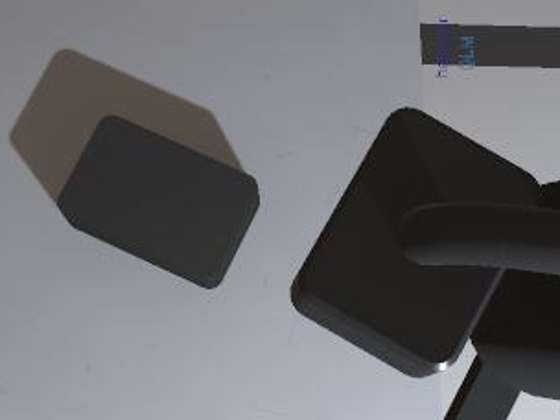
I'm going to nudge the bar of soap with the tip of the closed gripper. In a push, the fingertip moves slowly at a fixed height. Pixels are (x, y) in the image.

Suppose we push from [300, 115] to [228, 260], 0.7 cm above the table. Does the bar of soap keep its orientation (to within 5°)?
No.
